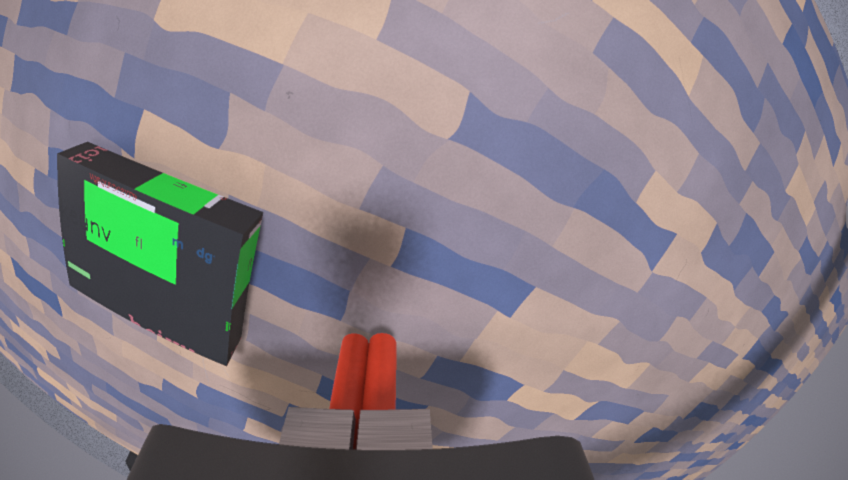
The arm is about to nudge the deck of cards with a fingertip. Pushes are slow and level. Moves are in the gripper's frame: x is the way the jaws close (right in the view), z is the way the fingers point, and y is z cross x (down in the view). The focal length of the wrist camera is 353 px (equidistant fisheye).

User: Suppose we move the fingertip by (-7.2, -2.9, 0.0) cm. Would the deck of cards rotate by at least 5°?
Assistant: No.

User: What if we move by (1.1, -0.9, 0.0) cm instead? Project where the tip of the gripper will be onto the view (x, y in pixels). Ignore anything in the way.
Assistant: (394, 325)
